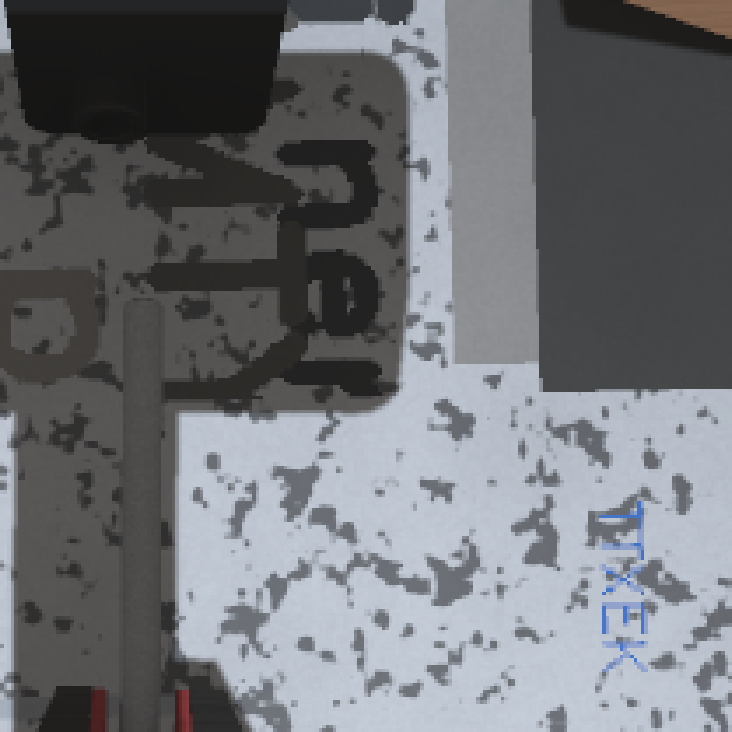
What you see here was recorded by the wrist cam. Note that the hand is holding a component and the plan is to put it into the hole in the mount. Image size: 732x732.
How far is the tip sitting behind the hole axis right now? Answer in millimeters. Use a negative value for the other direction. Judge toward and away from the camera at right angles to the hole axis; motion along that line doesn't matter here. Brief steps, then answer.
Tip at [142, 303], hole at [108, 126]
Gap along the axis ≈ 19.8 mm
Pushed straight in, it lands at [144, 124]
Its miss has a component of 3.2 px toward the viewer
Scale that way ≈ 4.62 px/mm
Offset = 3.2 / 4.62 = 0.7 mm
Answer: -0.7
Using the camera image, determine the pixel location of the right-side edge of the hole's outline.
[132, 127]
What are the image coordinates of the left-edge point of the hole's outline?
[85, 126]
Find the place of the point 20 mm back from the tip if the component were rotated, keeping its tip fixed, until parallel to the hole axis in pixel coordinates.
[141, 484]
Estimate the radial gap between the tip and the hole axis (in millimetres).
4.0
